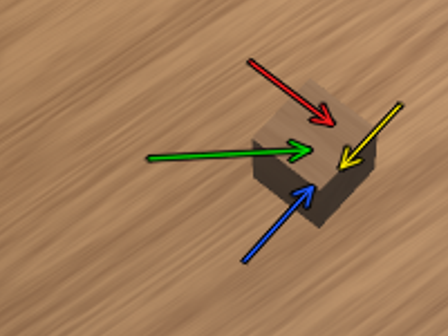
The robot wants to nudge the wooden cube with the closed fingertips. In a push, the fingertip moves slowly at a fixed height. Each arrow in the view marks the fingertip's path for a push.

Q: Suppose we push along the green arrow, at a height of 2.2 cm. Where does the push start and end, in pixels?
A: From (149, 158) to (308, 150)

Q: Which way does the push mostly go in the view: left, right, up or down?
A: right

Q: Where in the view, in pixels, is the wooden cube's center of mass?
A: (314, 153)

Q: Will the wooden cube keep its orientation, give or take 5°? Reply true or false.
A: true
